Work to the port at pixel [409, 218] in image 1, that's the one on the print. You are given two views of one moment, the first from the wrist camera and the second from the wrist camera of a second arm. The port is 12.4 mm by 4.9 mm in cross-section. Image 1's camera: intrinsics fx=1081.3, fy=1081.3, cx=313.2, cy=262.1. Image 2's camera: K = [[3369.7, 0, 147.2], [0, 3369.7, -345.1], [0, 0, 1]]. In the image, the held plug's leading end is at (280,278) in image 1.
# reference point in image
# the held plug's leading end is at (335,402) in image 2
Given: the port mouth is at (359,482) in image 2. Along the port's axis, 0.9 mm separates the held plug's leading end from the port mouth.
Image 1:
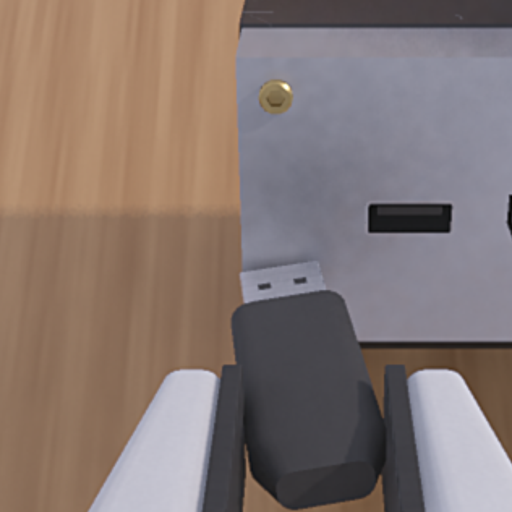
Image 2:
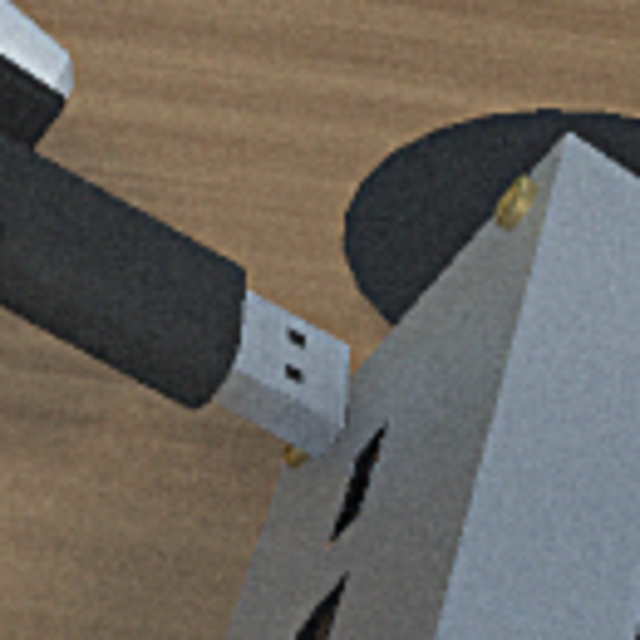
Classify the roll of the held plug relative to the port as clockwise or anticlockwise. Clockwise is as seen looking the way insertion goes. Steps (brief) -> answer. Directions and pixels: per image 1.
Across its tip, its midline runs from (240,285) to (319,272)
Matched to the port, that would run from (240,281) to (319,276)
So it's rolled about 6° anticlockwise
So: Anticlockwise
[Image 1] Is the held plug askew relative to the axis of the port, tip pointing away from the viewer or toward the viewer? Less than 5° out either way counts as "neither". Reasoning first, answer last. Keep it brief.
If it were straight, the held plug would be seen about 28° from end-on
It's seen about 29° from end-on
Its back end leans 29 - 28 = 1° away from the viewer, so its tip points toward the viewer
So: neither
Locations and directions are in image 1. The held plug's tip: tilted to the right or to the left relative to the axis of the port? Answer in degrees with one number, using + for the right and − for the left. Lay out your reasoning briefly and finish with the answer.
Tip at (280,278)
30 mm back along its center line: (304,389)
If it were straight, that would be at (273,389)
The difference has a component of 30.9 px to the right
At about 7.89 px/mm, that's 30.9 / 7.89 = 3.9 mm
Its back end leans asin(3.9 / 30) = 7° that way, so its tip points to the left
So: -7
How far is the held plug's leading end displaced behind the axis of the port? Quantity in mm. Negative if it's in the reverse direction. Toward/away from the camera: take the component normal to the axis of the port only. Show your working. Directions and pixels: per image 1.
Image 1: tip at (280,278), port at (409,218)
Image 2: tip at (335,402), port at (359,482)
Let g be the gap along the axis, d the offset away from image 1's camera, and s the offset to the right in image 1
s ≈ -19.9 mm
In image 1 it looks 5.3 mm out along the axis: 0.42 g + 0.9 d + 0.13 s = 5.3
In image 2 it looks 5.5 mm out along the axis: 0.98 g + 0.13 d - 0.18 s = 5.5
Solving: g = 0.8 mm, d = 8.4 mm
So: 8.4
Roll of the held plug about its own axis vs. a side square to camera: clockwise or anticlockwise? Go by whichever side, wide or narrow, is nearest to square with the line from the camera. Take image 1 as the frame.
Clockwise
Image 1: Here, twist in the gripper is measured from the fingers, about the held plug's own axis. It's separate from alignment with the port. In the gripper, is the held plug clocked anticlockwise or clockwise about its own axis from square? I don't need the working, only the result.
Anticlockwise
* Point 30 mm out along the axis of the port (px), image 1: (429,319)
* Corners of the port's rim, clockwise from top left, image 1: (368,203), (452,203), (450,233), (367,233)
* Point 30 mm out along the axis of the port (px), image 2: (61,282)
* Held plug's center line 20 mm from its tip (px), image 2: (145,297)
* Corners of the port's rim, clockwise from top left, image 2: (389,418), (360,513), (328,548), (358,453)
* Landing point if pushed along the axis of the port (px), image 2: (344,408)
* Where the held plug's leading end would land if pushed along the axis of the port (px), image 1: (280,276)
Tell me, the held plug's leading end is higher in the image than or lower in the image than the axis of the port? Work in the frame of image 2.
Higher
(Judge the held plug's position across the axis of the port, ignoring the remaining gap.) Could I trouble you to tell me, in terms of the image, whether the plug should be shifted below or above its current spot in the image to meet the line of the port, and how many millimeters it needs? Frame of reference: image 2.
Below, 4.5 mm
